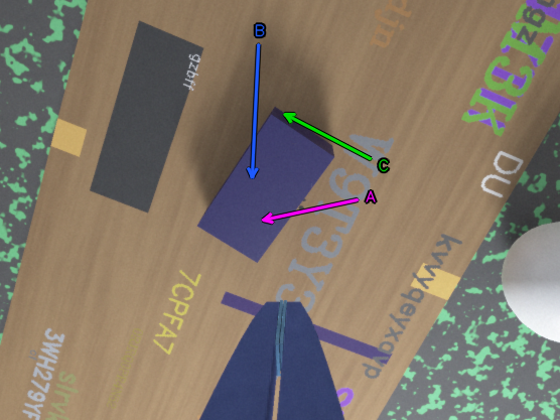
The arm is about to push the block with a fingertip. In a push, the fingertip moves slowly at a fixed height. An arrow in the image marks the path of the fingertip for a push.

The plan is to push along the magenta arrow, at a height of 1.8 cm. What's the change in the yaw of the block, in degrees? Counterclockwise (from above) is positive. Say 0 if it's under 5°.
-25
